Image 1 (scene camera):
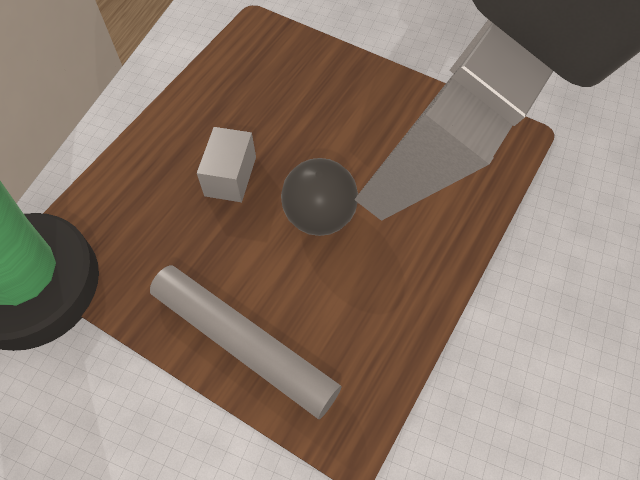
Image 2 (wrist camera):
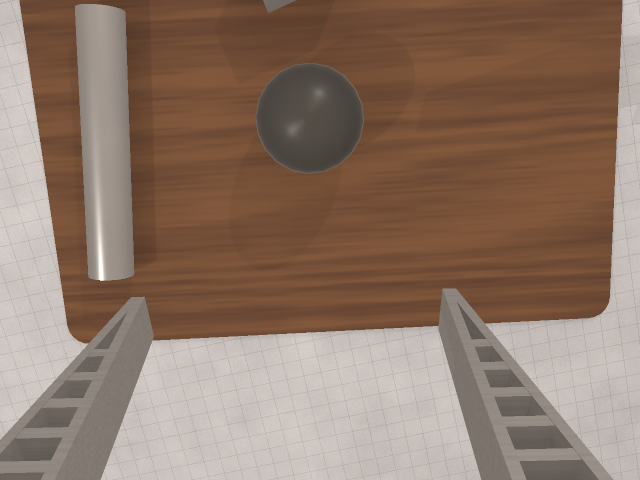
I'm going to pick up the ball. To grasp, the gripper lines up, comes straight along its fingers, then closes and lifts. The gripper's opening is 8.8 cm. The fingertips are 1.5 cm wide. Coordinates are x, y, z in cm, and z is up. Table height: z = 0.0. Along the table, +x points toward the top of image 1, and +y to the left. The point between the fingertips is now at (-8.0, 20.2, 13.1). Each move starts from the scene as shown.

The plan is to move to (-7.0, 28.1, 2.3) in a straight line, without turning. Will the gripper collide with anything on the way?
Yes.

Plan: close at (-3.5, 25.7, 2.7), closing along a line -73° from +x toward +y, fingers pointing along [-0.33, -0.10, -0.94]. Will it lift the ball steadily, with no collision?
Yes.

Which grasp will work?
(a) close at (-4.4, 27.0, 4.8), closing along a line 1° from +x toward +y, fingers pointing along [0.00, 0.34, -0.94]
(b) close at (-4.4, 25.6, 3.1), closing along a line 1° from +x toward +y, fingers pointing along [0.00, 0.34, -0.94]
(b)

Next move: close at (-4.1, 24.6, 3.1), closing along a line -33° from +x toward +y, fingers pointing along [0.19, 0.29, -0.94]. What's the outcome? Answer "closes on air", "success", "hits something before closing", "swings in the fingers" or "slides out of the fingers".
success

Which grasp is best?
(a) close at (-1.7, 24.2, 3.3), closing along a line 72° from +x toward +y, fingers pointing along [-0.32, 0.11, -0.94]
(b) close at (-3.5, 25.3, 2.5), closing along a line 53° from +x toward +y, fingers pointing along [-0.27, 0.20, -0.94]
(b)

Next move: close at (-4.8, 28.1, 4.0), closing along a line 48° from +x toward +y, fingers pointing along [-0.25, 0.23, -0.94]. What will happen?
A finger catches its edge, and pushes it aside.
